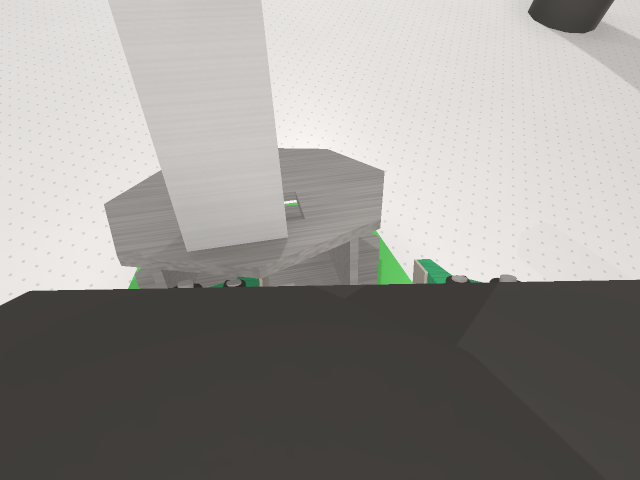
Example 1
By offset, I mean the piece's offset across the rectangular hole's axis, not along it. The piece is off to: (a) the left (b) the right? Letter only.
a
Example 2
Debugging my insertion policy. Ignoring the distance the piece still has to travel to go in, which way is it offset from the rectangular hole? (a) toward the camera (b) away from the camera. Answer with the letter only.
a
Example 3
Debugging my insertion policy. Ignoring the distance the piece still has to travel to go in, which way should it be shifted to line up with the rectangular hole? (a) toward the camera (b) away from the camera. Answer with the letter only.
b
